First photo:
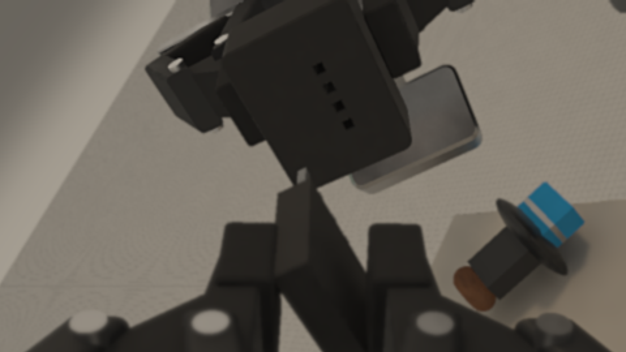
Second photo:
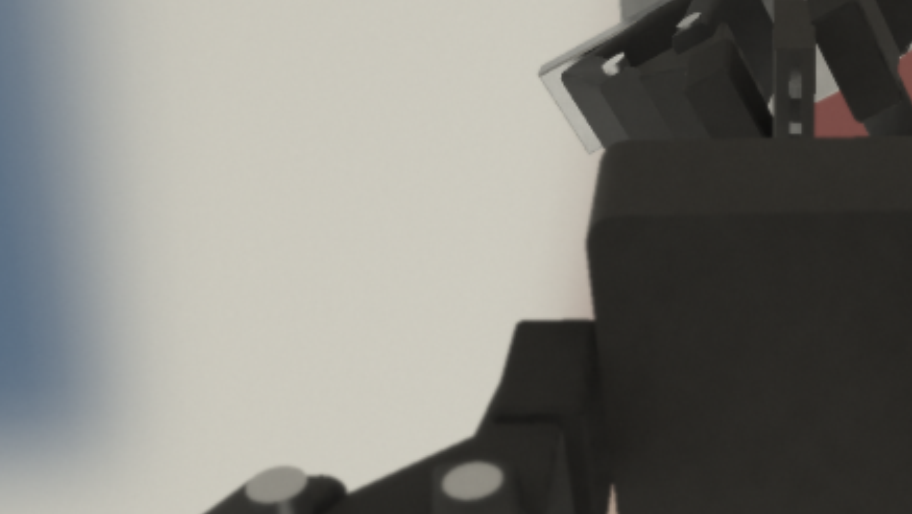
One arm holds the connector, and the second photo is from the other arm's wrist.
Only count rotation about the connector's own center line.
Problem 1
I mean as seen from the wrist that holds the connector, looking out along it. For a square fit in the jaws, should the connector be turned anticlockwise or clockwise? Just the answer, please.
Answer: clockwise
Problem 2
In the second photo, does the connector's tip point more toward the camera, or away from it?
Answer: toward
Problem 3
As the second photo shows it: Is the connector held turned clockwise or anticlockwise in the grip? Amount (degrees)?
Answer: clockwise, 28°
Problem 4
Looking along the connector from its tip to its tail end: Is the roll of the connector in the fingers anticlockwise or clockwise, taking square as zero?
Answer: clockwise
